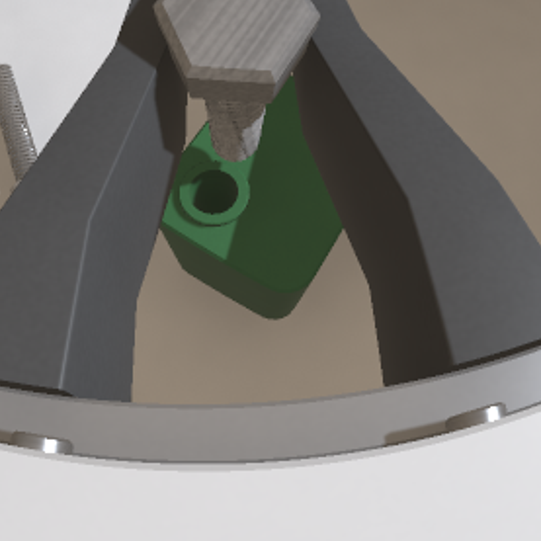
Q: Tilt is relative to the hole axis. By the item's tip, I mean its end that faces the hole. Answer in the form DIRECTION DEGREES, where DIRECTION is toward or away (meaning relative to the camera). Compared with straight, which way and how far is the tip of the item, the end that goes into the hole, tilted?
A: away 12
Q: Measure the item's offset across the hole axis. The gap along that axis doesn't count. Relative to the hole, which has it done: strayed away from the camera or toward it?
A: away
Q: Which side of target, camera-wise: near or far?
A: Far.
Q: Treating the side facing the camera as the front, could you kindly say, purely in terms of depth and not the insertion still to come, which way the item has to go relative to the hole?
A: Toward the front
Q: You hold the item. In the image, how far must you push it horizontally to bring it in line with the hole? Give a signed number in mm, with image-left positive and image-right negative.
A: +6.8 mm
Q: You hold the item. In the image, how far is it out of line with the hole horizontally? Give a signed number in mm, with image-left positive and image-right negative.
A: -6.8 mm
